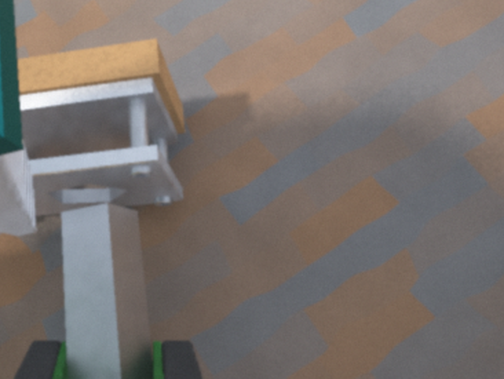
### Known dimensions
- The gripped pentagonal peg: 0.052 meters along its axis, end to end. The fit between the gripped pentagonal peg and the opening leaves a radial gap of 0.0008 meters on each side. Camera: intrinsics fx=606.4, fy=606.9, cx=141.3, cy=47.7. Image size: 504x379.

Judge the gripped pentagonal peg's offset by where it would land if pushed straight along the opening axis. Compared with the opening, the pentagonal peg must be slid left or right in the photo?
Left

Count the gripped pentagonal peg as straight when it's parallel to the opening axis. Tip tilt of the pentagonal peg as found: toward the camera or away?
As found, the tip is tilted 3° away from the camera.

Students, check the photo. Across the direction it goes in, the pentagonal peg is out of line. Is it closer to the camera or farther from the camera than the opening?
Closer

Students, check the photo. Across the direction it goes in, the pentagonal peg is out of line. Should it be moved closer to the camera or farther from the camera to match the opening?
Farther

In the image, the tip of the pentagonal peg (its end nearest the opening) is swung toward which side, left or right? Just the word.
left
